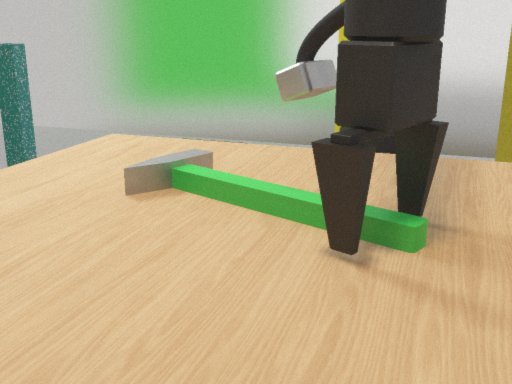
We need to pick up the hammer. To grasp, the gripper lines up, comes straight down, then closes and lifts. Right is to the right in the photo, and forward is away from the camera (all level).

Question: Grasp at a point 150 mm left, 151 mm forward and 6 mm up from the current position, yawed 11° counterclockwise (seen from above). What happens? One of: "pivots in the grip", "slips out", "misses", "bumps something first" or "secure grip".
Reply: secure grip
